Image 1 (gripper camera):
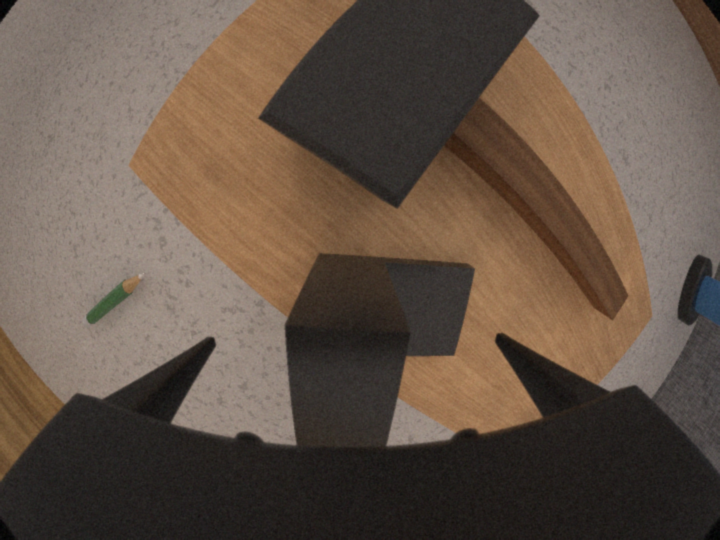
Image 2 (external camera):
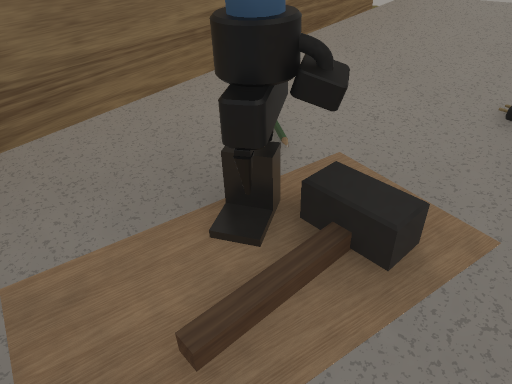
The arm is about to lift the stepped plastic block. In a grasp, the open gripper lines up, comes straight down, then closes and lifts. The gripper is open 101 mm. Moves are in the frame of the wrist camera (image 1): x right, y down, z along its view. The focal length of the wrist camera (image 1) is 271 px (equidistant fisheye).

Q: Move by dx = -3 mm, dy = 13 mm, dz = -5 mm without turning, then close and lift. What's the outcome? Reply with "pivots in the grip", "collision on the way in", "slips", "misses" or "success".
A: success
